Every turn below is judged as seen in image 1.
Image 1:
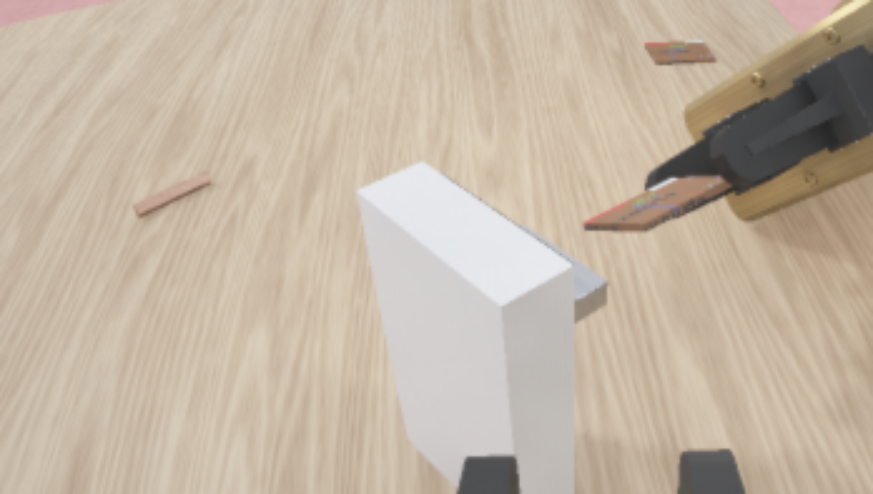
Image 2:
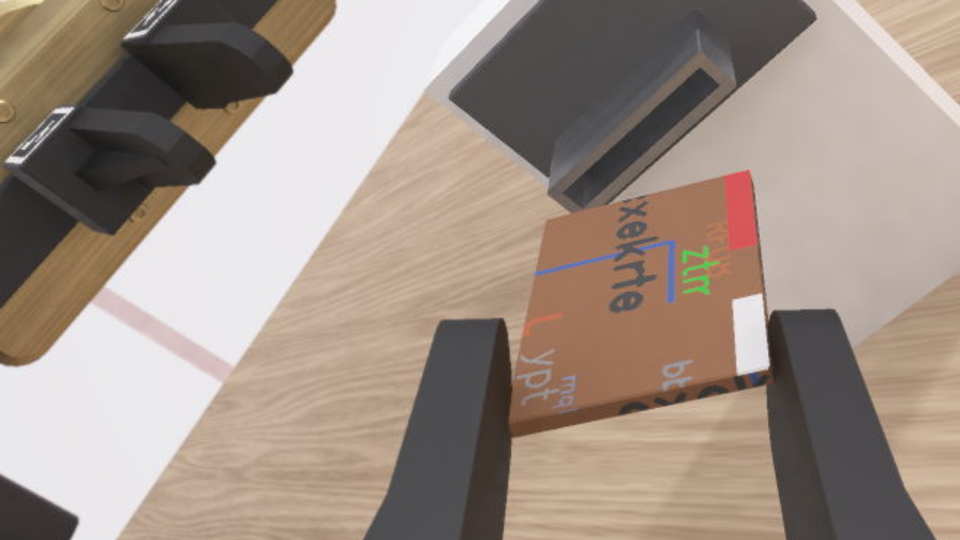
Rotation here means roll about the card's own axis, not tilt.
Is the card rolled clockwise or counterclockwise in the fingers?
Clockwise
